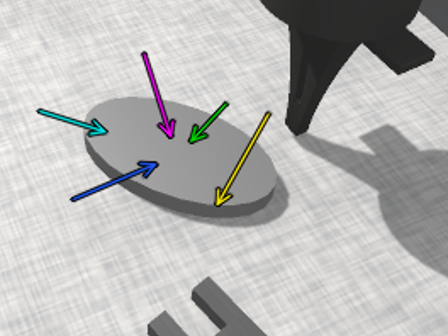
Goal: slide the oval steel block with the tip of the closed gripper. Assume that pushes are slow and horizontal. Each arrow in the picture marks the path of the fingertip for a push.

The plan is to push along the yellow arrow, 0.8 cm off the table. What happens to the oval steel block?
It slides, and turns clockwise by about 40° (seen from above).

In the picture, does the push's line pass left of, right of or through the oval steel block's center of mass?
Right of it

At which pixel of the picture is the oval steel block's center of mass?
(176, 154)

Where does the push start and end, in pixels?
From (268, 113) to (217, 204)
